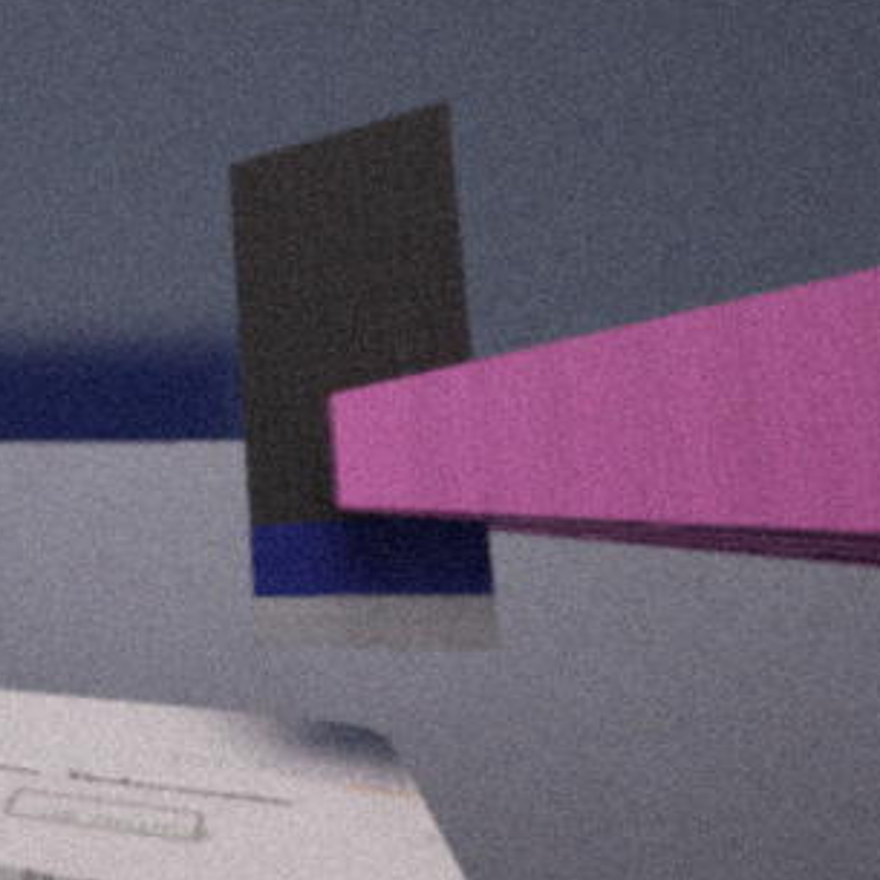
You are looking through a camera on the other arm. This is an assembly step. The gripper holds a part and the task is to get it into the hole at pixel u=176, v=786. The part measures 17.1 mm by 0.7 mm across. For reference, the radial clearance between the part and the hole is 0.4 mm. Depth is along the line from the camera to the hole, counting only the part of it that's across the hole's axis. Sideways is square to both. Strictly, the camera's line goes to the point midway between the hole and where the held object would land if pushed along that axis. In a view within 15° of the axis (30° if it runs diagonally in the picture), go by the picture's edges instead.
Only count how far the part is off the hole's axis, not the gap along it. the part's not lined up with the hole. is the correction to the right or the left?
to the left

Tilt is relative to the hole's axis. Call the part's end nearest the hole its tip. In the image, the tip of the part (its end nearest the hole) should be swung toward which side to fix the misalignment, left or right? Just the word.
left

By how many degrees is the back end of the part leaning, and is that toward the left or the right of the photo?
4°, toward the left.

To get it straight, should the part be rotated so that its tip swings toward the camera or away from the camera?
Away from the camera

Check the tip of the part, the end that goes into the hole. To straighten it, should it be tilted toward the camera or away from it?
Away from it
